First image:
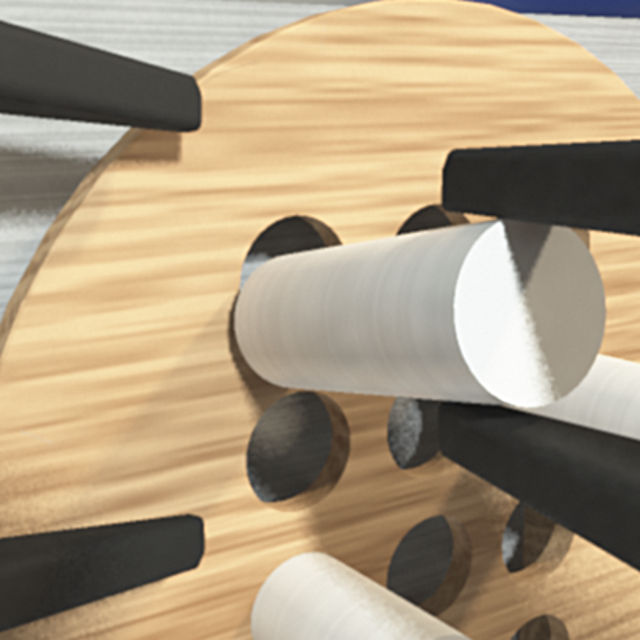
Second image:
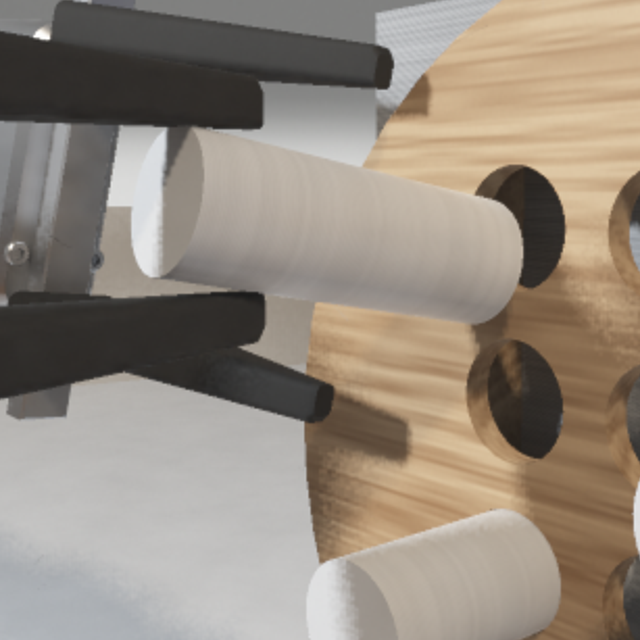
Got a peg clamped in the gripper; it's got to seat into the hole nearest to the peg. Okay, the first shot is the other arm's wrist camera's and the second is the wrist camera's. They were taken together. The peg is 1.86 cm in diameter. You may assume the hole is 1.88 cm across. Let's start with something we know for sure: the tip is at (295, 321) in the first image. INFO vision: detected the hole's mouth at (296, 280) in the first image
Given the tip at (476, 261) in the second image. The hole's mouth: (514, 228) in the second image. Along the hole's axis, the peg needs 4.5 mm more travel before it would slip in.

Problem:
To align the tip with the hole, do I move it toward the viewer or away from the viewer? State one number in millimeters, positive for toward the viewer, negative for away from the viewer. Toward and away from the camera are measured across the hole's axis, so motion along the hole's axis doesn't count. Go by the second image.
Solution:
3.6
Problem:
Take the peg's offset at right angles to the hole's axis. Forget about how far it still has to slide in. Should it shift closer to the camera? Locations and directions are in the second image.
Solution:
Yes
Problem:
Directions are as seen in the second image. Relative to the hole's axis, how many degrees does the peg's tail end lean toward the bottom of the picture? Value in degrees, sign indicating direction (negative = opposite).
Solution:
-11
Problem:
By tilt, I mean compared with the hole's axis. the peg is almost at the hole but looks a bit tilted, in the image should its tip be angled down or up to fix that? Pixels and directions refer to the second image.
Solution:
its tip should be angled up.
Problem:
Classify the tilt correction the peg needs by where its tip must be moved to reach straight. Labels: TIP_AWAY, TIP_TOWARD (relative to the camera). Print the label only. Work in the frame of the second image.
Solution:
TIP_AWAY
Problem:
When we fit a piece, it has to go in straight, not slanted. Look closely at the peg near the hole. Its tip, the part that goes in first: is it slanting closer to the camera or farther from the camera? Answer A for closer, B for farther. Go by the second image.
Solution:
A
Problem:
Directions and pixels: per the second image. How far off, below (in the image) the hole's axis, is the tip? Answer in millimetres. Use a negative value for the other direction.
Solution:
4.6
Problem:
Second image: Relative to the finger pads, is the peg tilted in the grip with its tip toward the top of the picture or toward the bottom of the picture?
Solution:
Down
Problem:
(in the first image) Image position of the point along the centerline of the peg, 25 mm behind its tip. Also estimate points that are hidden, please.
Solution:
(391, 317)
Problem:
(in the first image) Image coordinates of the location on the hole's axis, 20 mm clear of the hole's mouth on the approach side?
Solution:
(381, 300)
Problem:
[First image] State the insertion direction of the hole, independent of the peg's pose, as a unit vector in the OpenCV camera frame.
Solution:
[-0.55, -0.20, 0.82]
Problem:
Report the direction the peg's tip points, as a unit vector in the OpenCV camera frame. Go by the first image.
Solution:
[-0.46, -0.02, 0.89]
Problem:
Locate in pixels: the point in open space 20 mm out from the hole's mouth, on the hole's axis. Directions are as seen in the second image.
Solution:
(416, 232)
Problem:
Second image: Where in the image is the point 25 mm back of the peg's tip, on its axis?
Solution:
(339, 234)
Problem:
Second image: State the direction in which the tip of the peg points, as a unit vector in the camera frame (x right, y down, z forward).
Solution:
[0.80, 0.15, 0.59]
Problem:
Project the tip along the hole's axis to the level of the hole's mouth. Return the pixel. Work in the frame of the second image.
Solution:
(497, 260)
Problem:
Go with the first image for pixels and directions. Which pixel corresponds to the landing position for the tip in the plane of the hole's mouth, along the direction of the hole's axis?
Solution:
(278, 316)
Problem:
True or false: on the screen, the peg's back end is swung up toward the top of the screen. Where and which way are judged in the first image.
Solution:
True
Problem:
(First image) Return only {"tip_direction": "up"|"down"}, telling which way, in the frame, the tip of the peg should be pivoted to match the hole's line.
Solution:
{"tip_direction": "up"}
